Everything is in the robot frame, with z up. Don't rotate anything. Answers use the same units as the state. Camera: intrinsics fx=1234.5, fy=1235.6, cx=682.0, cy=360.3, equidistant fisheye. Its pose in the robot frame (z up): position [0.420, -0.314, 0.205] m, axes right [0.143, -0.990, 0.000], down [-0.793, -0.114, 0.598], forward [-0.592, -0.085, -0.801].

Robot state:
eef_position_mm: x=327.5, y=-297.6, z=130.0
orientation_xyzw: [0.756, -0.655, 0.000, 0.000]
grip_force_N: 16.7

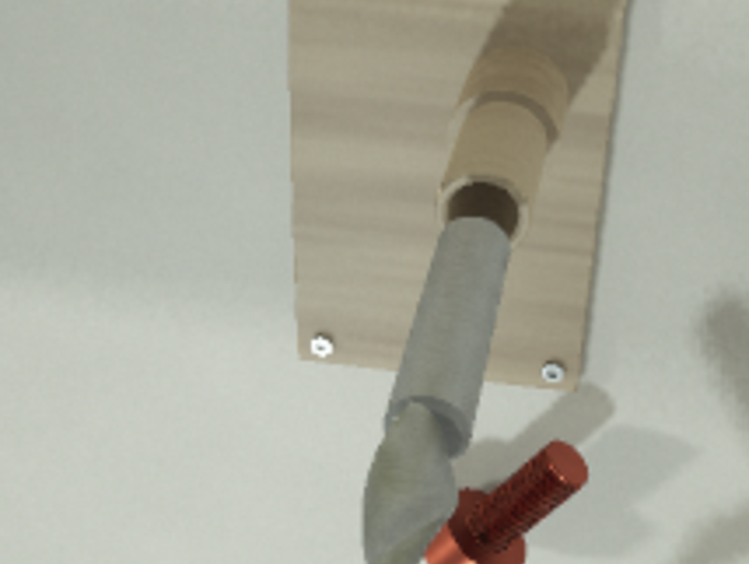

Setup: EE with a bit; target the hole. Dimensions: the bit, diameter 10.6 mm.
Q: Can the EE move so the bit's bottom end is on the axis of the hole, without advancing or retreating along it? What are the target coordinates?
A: x=327.6, y=-297.6, z=130.0
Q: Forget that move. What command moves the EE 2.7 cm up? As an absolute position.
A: x=327.5, y=-297.6, z=157.0
